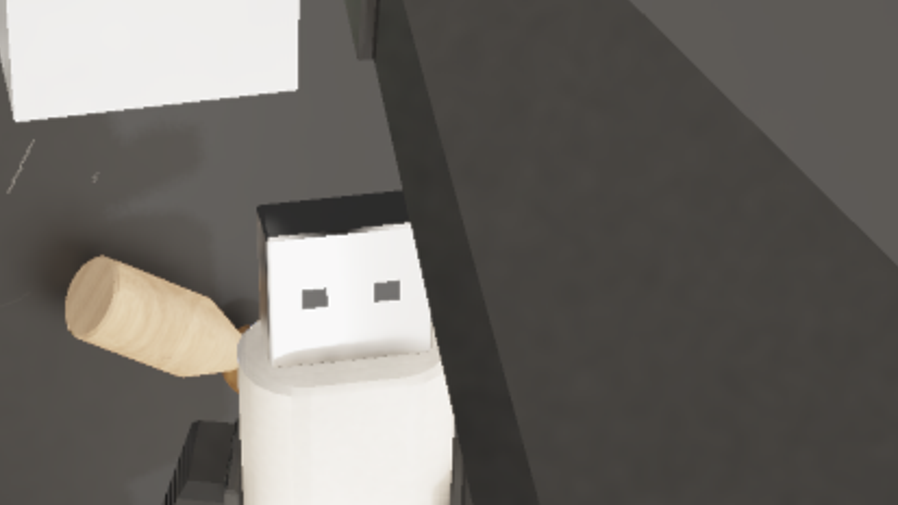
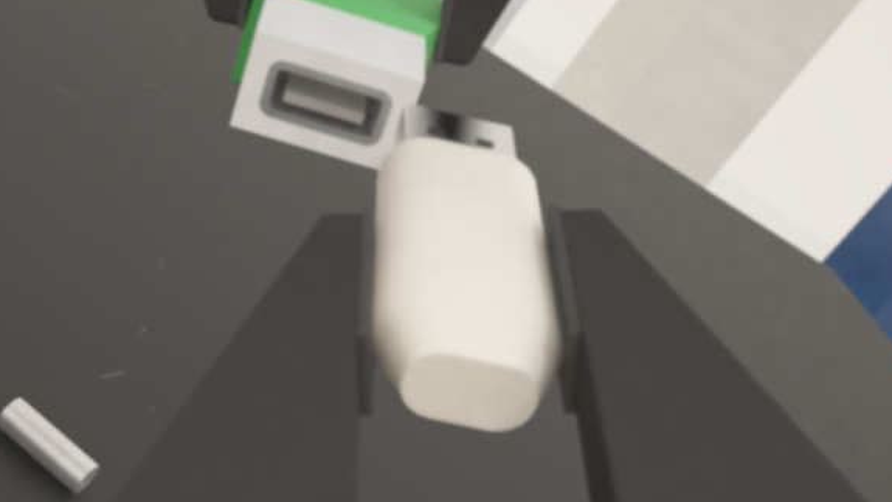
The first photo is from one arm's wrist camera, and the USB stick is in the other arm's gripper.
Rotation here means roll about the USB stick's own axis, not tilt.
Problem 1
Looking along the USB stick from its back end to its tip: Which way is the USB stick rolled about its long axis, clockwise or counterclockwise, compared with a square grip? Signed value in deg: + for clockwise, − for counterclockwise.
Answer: 16

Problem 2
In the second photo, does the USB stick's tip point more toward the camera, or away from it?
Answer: Away

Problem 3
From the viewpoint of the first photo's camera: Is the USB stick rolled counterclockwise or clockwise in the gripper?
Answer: Counterclockwise

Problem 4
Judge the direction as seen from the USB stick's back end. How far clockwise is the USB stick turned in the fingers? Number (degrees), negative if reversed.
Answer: 16
